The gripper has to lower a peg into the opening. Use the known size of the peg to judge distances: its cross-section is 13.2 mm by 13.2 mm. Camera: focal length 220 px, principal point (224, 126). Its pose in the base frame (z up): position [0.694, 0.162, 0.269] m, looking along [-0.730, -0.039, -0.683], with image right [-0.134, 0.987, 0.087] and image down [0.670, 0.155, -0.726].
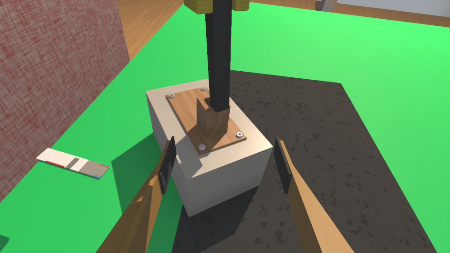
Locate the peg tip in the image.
(219, 105)
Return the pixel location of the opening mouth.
(213, 101)
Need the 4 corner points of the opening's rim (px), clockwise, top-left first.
(203, 98), (216, 95), (223, 104), (209, 107)
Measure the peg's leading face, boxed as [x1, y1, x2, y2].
[209, 99, 230, 113]
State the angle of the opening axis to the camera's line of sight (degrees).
53°
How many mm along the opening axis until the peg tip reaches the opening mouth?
3.1 mm
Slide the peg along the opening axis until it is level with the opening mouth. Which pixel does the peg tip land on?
(219, 108)
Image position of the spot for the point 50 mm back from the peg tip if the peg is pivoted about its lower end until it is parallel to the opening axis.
(224, 49)
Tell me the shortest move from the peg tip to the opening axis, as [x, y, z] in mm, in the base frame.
[-9.0, -6.8, 0.0]
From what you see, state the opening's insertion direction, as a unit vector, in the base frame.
[0.00, 0.00, -1.00]
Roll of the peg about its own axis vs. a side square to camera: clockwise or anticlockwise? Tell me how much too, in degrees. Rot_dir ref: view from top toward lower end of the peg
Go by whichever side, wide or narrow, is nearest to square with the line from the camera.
anticlockwise, 28°
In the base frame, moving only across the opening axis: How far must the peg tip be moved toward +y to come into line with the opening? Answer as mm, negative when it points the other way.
-6.8
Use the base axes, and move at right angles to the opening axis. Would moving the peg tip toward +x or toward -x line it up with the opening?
-x
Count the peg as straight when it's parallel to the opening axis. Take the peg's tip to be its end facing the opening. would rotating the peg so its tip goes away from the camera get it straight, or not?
no
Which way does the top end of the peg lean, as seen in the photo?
Left
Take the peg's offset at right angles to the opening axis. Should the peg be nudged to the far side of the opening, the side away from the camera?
Yes
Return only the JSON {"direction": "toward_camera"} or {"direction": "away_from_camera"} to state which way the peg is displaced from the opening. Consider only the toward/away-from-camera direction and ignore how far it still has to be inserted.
{"direction": "toward_camera"}
